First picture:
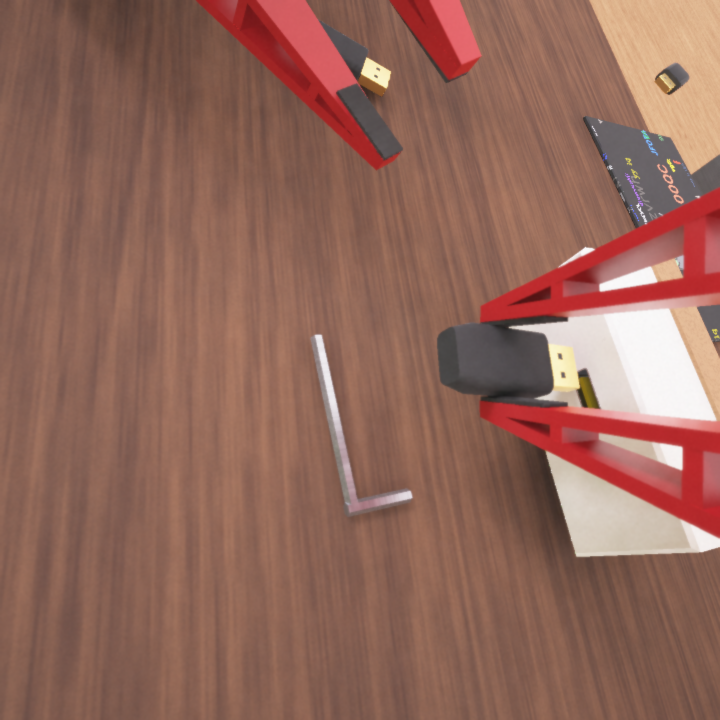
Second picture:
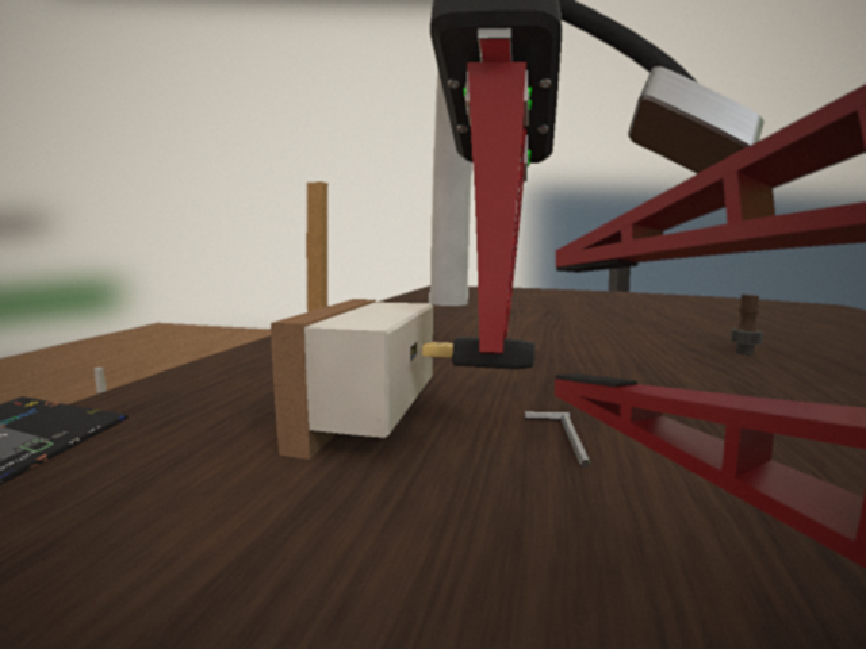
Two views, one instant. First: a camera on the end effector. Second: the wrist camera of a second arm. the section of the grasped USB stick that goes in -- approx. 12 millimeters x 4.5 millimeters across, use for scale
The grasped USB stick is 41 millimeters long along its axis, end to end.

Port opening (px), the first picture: (586, 392)
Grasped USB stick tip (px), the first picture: (570, 369)
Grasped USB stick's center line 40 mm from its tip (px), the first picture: (451, 356)
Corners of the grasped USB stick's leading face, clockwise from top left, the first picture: (560, 351), (573, 346), (580, 388), (567, 392)
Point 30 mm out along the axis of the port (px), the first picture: (505, 395)
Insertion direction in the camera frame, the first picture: [0.90, 0.00, 0.43]
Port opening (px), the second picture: (413, 351)
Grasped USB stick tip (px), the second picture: (426, 348)
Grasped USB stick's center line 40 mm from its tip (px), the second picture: (530, 354)
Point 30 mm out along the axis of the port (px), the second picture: (488, 354)
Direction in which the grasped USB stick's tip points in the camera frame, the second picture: [-0.96, -0.05, 0.26]
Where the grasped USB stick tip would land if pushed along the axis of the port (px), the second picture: (410, 348)
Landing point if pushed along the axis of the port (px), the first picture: (586, 369)

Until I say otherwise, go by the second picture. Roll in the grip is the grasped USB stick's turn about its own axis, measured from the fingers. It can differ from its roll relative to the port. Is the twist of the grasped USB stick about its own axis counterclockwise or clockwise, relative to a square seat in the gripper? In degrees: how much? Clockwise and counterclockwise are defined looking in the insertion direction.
Counterclockwise, 16 degrees

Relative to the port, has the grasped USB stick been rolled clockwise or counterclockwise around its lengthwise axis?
Clockwise

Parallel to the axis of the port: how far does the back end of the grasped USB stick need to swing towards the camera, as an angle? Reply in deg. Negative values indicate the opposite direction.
-5

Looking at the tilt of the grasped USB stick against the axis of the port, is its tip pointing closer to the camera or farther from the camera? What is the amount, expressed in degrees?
Farther, 5 degrees

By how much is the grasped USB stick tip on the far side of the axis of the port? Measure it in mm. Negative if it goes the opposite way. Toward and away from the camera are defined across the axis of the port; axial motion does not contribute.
-6.5

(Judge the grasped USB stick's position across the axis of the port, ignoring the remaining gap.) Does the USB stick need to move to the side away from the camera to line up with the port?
Yes

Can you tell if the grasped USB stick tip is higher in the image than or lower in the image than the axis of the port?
Higher
